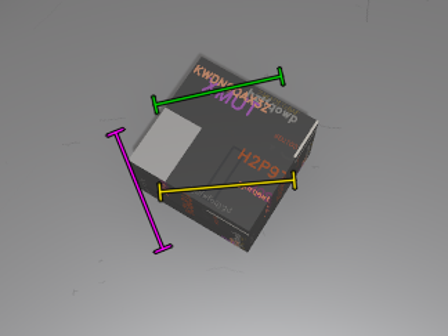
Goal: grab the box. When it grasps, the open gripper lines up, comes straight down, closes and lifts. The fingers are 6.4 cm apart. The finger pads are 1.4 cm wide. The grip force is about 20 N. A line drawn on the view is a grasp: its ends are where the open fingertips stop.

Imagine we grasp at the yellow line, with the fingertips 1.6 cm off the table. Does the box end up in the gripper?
No.
